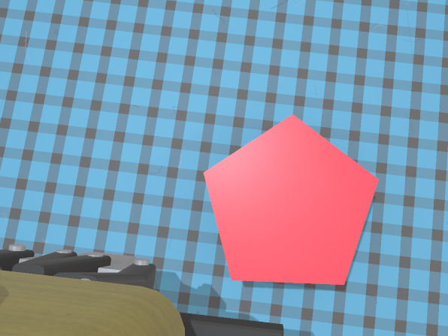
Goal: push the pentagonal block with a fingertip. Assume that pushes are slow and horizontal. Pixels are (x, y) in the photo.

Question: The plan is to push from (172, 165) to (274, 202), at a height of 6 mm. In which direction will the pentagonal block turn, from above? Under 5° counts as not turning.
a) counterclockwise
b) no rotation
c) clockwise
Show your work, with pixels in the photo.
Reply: In the photo, it goes mostly right.
The center of mass is at (288, 205).
The push's line passes through the center of mass.
Pushing right, through the center of mass, slides it with almost no turn.
Answer: b
